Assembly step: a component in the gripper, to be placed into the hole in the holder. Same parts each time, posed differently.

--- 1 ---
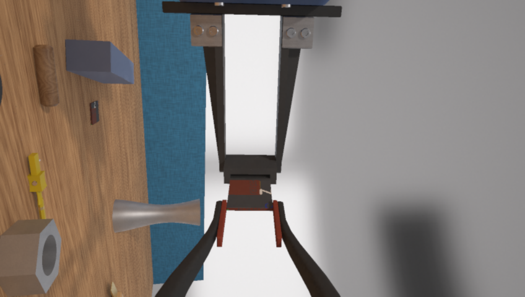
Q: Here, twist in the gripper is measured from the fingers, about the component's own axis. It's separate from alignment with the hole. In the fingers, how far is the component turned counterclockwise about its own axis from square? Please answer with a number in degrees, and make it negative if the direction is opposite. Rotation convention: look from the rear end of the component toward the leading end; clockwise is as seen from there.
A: 0

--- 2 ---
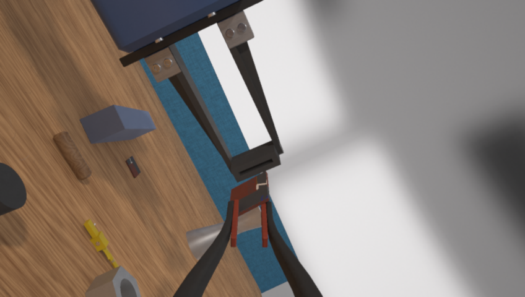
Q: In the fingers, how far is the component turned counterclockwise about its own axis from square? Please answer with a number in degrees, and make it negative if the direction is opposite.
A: 32

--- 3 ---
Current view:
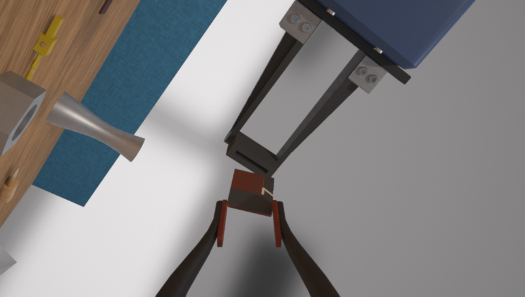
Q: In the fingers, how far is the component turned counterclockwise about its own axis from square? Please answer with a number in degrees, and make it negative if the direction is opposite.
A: -12

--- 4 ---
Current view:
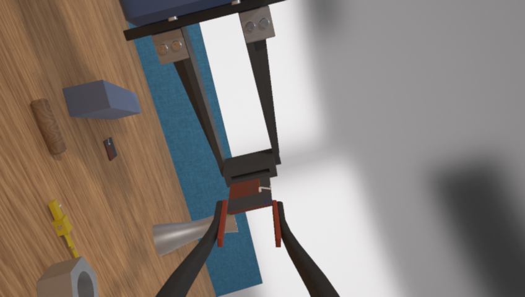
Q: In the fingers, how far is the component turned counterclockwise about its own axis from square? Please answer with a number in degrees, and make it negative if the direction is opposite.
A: 15

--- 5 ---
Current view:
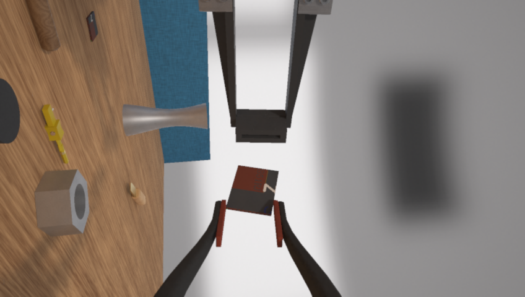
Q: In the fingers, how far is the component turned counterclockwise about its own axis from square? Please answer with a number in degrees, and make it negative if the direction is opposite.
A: -1

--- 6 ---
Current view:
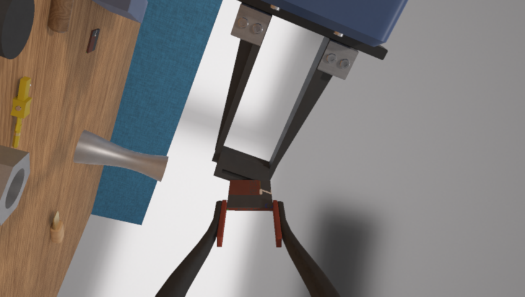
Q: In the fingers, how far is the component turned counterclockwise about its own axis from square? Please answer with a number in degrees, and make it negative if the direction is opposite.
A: 0

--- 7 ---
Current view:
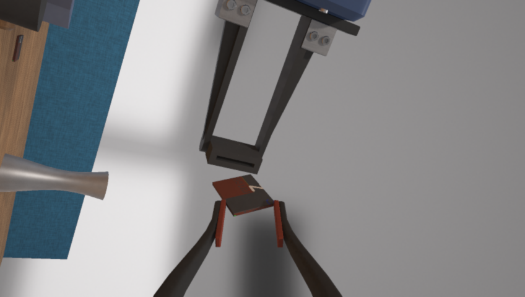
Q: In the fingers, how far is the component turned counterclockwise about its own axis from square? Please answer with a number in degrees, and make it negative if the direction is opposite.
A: -1
